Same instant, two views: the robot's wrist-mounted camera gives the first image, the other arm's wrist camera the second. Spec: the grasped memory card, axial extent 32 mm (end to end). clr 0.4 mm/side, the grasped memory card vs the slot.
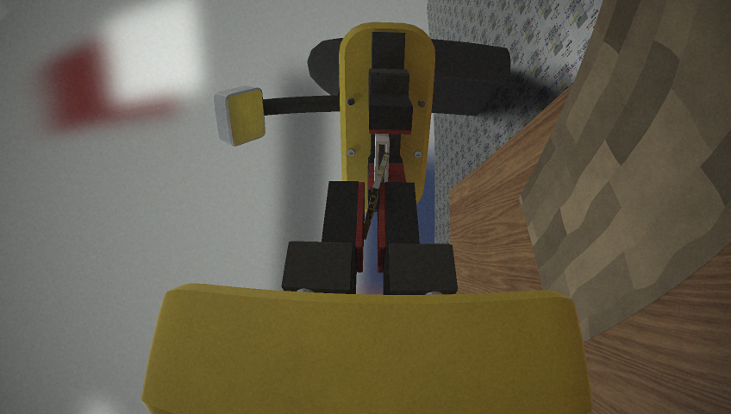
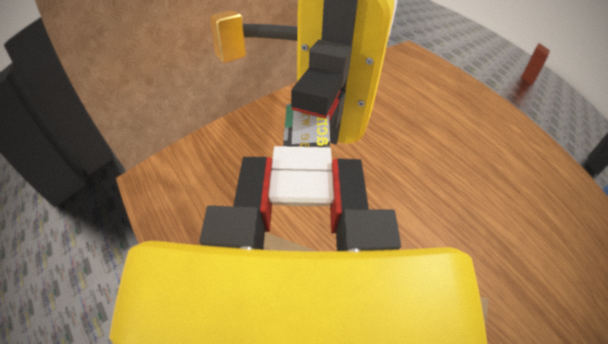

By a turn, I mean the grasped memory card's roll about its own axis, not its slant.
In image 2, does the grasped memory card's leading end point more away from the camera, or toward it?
Toward

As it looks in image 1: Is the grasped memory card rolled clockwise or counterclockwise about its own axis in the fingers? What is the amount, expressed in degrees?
11° clockwise

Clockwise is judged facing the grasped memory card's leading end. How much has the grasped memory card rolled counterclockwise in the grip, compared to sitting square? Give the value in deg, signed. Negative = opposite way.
11

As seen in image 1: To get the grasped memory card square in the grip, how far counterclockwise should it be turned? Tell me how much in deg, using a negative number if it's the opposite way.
11

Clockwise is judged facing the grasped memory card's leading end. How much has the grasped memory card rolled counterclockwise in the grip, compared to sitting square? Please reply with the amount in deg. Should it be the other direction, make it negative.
11
